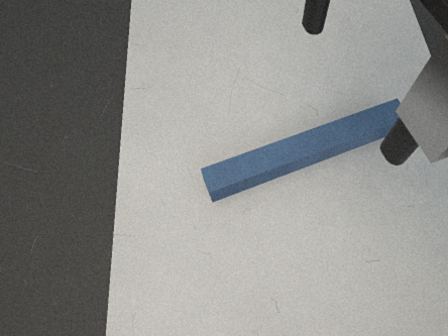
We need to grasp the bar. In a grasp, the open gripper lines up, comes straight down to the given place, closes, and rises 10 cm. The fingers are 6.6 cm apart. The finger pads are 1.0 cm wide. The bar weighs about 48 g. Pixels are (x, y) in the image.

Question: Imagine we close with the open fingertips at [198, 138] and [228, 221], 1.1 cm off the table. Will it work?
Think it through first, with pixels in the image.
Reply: Way in: clear.
The fingers overlap it by 0.8 cm from their tips.
Width at the pads: 1.7 cm
Once gripped, the pads press on it head-on.
Weight: about 48 g
Center of mass: [307, 148], 7.1 cm horizontally from the middle of where it's gripped
The pads can hold that.
Answer: Yes
